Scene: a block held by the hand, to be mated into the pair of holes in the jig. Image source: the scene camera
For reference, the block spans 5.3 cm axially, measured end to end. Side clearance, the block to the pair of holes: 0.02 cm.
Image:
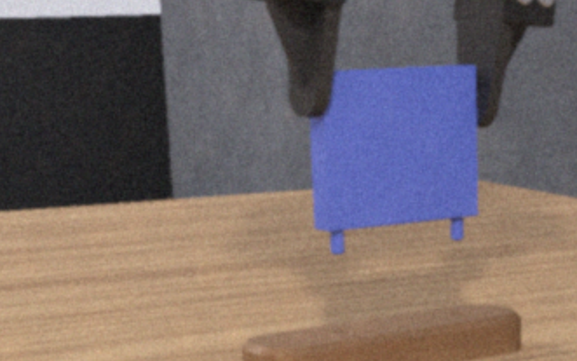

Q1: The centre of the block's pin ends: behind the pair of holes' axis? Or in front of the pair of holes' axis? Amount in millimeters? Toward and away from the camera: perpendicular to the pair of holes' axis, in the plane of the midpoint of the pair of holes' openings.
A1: Can't tell exactly from this view: probably between 10.0 mm in front and 3.0 mm behind. I'd look again from closer, or from another side.

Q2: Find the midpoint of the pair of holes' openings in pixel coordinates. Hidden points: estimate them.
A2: [401, 321]

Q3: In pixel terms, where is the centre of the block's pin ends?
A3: [399, 246]

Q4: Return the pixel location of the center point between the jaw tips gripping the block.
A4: [394, 122]

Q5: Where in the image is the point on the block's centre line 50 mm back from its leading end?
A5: [393, 77]

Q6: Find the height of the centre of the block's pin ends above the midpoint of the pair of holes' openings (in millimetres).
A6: 23.1 mm

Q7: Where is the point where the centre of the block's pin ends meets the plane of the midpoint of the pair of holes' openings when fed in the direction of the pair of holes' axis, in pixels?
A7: [401, 321]

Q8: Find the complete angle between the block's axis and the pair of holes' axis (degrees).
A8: 0°
